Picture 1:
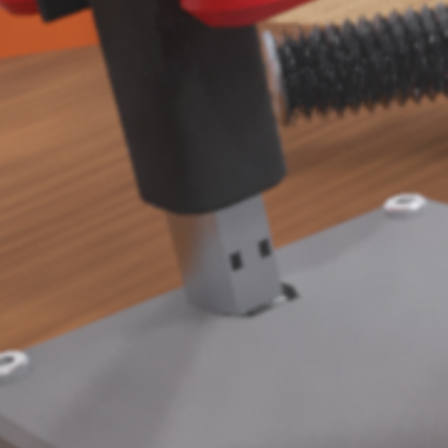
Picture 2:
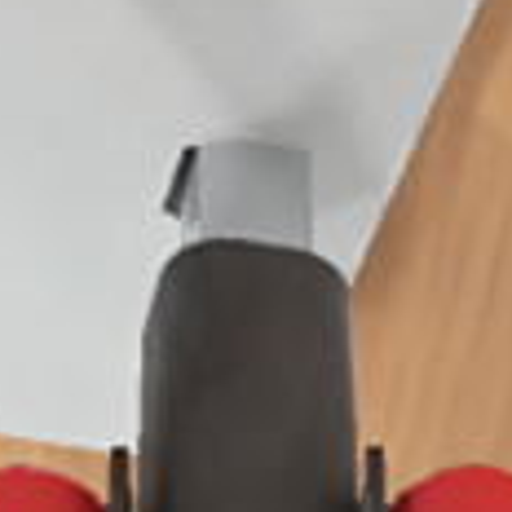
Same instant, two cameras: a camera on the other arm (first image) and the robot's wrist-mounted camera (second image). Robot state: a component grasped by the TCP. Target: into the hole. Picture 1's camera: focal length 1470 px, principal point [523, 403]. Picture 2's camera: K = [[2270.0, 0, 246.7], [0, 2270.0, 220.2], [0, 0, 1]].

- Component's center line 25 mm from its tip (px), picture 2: [245, 468]
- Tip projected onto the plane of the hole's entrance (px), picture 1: [241, 301]
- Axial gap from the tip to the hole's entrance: 0.3 mm
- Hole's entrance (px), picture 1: [253, 298]
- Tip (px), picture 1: [240, 298]
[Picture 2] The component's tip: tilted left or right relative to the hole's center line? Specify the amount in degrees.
Right, 1 degree
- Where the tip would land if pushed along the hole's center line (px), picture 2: [242, 179]
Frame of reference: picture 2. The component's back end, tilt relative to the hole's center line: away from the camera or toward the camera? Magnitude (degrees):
Toward, 2 degrees
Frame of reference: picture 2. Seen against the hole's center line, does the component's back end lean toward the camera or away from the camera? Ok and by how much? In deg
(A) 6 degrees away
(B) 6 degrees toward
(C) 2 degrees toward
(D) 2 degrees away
C
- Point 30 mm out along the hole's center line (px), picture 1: [190, 5]
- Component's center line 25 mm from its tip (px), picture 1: [184, 60]
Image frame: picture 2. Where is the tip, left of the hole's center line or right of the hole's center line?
Right
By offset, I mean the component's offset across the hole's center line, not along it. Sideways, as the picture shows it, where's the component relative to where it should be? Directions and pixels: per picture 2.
Too far right
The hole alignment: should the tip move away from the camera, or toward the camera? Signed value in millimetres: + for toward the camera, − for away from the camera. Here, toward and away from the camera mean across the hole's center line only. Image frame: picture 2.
-0.9
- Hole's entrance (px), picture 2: [229, 189]
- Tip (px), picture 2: [242, 182]
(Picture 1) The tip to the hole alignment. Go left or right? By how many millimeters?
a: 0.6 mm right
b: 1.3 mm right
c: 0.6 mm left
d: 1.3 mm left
b
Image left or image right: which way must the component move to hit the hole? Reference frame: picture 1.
Image right
